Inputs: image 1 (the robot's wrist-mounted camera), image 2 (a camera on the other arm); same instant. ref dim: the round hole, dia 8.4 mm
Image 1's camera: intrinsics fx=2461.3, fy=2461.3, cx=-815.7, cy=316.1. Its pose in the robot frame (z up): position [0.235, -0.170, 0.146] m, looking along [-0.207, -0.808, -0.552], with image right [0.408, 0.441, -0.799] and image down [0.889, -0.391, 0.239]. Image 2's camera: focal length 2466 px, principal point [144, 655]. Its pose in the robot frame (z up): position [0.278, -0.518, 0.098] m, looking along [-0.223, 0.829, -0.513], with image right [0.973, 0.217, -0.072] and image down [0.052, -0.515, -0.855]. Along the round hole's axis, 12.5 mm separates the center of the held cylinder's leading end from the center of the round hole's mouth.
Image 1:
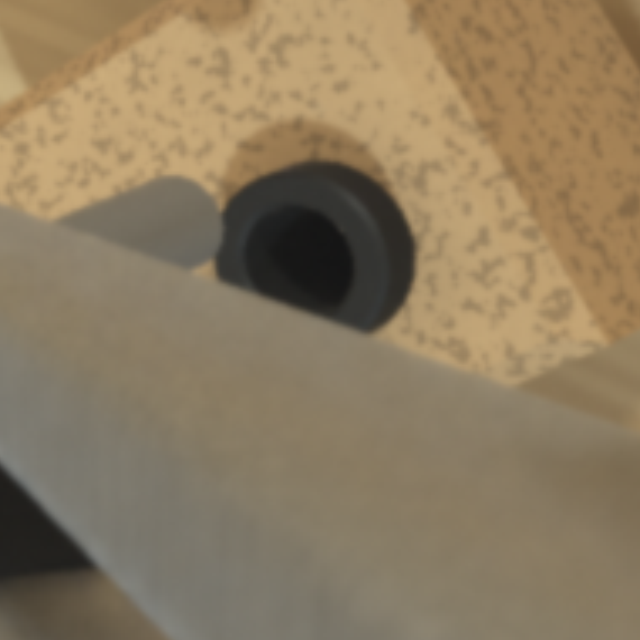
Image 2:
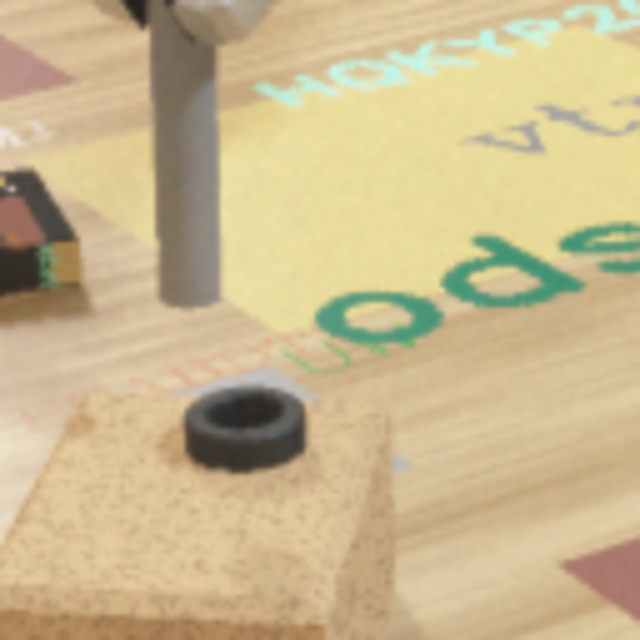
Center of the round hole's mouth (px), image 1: [295, 263]
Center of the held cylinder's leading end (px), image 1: [176, 223]
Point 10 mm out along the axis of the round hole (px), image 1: [217, 295]
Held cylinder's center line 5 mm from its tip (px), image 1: [137, 239]
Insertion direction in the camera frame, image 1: [0.80, -0.24, 0.55]
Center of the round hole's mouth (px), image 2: [244, 411]
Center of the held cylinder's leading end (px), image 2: [190, 296]
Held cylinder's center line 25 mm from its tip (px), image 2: [183, 66]
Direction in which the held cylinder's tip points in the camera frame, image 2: [0.04, 0.87, 0.49]
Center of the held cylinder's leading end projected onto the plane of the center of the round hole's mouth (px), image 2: [197, 402]
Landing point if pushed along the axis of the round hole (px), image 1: [275, 185]

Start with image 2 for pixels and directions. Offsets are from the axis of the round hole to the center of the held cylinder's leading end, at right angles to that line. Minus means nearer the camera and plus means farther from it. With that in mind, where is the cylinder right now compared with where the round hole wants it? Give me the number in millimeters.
+2.9 mm

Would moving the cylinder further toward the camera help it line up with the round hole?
Yes
